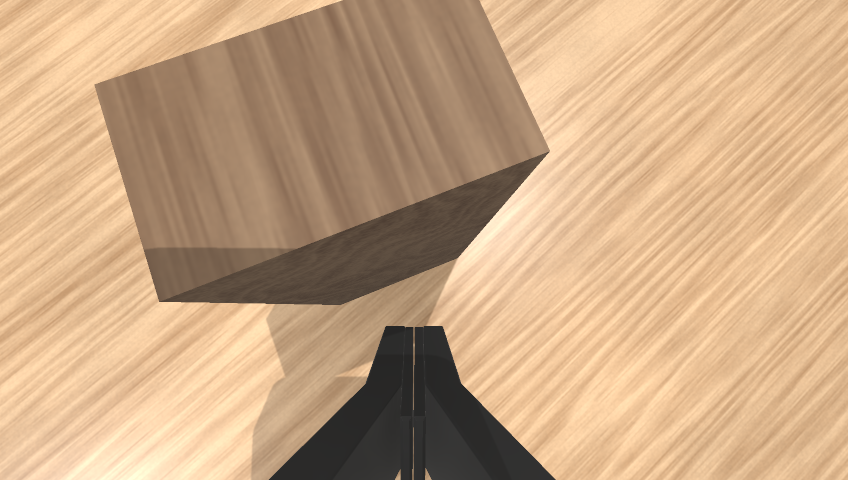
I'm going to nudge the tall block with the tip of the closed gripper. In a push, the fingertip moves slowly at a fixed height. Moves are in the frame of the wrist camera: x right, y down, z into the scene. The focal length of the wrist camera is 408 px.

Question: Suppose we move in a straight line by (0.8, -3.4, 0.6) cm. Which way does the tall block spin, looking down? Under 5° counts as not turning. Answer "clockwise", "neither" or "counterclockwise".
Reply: counterclockwise
